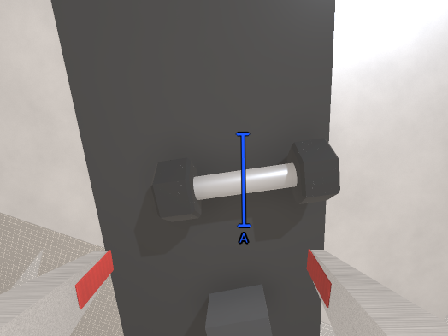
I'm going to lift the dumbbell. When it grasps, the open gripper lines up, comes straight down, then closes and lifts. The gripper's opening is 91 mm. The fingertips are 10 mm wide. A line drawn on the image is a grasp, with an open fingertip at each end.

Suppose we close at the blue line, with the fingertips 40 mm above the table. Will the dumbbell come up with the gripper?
No.
